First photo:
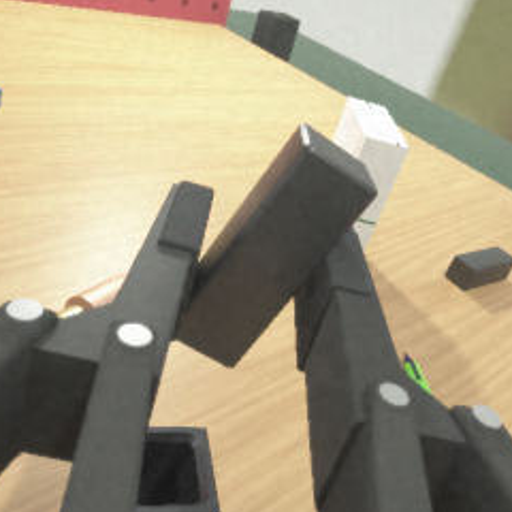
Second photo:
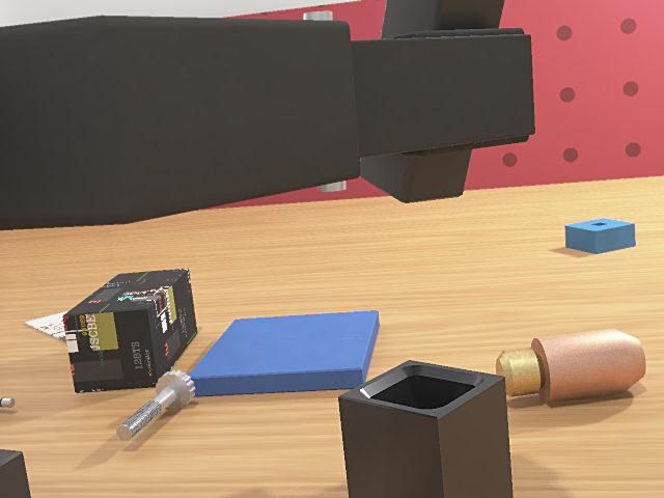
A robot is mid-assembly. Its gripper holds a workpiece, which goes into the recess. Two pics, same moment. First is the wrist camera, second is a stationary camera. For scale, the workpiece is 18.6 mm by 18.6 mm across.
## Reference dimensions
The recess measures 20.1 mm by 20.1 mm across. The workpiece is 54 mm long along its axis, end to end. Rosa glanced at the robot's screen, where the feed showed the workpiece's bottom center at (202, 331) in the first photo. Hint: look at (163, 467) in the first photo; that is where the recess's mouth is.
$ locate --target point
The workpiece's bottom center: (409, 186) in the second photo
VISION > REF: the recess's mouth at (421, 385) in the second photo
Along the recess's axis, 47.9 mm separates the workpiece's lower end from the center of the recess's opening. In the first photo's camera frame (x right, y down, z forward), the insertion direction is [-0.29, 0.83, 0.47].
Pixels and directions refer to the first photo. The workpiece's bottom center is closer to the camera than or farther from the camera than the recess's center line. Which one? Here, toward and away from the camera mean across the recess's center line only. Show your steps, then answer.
The first photo: bottom at (202, 331), recess at (163, 467)
The second photo: bottom at (409, 186), recess at (421, 385)
Let g be the gap along the axis, d the offset away from the first photo's camera, and s the offset to the right in the first photo
s ≈ -0.7 mm
In the first photo it looks 31.3 mm out along the axis: 0.62 g + 0.78 d = 31.3
In the second photo it looks 45.5 mm out along the axis: 0.94 g + 0.2 d - 0.29 s = 45.5
Solving: g = 47.7 mm, d = 2.2 mm
So: farther
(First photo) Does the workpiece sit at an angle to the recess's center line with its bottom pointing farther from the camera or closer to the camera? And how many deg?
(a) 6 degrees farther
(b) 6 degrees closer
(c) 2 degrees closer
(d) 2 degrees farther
b
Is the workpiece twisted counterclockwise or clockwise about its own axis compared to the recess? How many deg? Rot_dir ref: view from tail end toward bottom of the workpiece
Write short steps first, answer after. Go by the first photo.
Across its bottom, its midline runs from (171, 314) to (231, 347)
Matched to the recess, that would run from (171, 319) to (231, 341)
So it's rolled about 14° clockwise
So: 14 degrees clockwise
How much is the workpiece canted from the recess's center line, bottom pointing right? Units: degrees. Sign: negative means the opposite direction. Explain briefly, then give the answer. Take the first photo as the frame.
Bottom at (202, 331)
50 mm back along its center line: (328, 169)
If it were straight, that would be at (260, 143)
The difference has a component of 74.9 px right
At about 4.84 px/mm, that's 74.9 / 4.84 = 15.5 mm
Its tail end leans asin(15.5 / 50) = 18° that way, so its bottom points left
So: -18
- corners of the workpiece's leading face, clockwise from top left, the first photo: (176, 295), (233, 327), (230, 369), (166, 335)
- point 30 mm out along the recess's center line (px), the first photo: (187, 390)
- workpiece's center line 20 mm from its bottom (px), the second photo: (425, 102)
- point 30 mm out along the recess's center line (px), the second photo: (411, 264)
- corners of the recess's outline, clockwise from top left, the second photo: (362, 392), (412, 366), (480, 378), (432, 407)
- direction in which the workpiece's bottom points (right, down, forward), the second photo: [-0.14, 0.91, 0.39]
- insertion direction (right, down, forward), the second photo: [0.10, 0.98, 0.18]
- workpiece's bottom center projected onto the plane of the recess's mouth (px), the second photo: (426, 382)
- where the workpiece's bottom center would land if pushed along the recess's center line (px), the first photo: (162, 460)
